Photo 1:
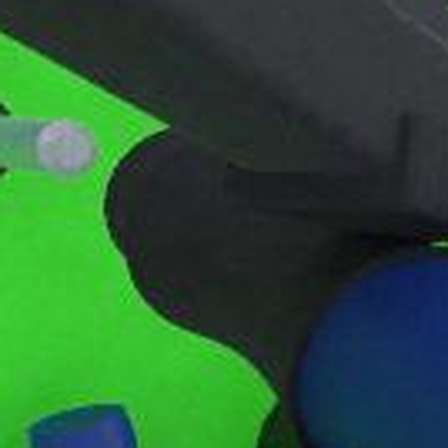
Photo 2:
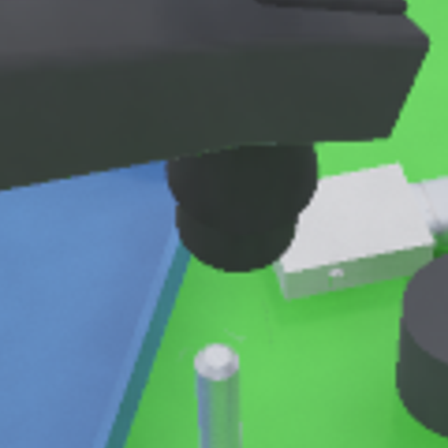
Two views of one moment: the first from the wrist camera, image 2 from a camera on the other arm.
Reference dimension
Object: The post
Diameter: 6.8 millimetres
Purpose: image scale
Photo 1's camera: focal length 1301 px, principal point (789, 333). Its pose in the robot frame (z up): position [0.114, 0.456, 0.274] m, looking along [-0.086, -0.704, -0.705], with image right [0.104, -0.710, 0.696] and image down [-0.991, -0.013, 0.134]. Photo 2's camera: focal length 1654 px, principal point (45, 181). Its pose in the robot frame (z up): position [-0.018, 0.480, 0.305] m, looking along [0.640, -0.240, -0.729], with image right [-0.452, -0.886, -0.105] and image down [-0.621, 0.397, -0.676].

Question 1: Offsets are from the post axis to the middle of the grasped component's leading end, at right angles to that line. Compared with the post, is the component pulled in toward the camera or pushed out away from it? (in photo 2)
Pulled in
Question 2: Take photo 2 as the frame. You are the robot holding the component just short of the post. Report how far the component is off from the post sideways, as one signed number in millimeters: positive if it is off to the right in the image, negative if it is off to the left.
+3 mm
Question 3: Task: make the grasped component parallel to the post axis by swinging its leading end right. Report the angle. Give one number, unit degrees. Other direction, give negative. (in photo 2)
4.2
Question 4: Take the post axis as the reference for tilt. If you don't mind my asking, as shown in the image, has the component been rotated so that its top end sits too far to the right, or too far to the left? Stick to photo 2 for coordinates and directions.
Its top end sits 4.2° too far to the right.
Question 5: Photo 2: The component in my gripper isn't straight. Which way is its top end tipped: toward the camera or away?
Toward the camera.
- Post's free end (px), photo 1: (71, 149)
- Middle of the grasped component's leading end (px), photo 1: (190, 204)
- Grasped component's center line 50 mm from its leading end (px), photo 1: (414, 370)
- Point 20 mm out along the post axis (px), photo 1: (129, 156)
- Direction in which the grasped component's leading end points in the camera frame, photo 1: [-0.65, -0.31, 0.69]
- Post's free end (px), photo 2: (216, 356)
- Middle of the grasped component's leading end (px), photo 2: (236, 221)
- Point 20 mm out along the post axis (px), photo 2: (212, 271)
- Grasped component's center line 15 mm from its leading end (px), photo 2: (243, 159)
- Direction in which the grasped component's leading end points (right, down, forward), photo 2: [0.04, 0.54, 0.84]
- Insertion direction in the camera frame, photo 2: [0.11, 0.68, 0.73]
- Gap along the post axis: 34 mm
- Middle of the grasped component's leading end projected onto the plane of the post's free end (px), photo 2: (240, 370)
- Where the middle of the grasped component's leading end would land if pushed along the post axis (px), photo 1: (85, 186)
